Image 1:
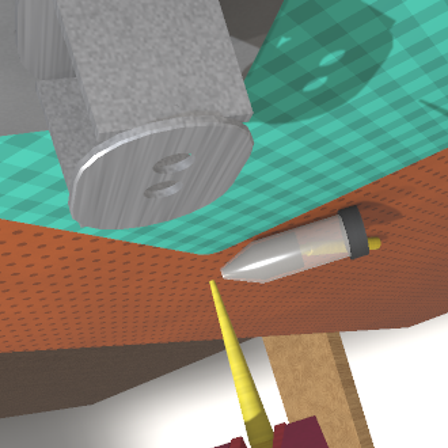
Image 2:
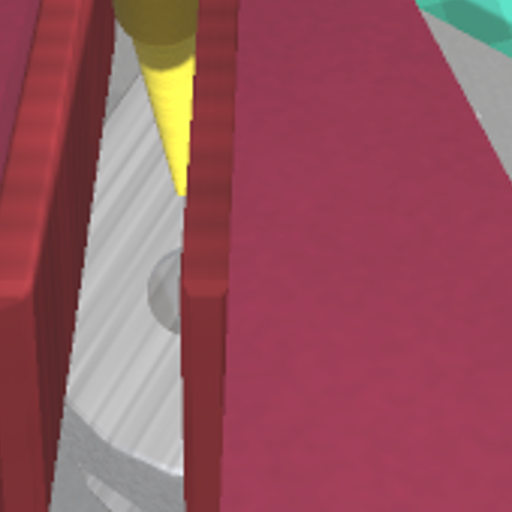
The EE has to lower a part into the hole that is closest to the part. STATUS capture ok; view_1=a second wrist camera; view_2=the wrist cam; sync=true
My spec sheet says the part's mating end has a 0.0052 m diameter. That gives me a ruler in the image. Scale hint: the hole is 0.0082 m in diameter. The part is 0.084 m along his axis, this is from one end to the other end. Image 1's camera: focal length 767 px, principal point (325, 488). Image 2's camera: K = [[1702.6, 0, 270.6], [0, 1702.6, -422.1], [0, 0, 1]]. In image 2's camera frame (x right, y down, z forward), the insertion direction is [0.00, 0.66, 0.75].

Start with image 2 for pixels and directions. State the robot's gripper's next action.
It's lined up and straight, so push it straight in.
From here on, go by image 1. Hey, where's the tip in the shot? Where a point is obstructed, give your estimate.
(212, 281)
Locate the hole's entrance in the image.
(174, 163)
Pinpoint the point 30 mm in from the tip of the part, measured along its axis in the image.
(260, 434)
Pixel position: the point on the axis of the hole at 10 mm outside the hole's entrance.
(190, 216)
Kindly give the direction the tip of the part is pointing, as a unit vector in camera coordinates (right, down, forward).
[-0.30, -0.95, -0.06]
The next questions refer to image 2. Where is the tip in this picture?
(181, 190)
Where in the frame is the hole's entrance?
(191, 289)
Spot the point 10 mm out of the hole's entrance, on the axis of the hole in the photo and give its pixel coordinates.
(187, 250)
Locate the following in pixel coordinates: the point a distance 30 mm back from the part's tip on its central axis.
(164, 18)
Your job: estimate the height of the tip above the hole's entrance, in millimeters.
22.3 mm
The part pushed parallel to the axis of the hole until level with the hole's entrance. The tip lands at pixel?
(191, 285)
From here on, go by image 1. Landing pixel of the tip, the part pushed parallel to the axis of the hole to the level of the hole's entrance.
(175, 164)
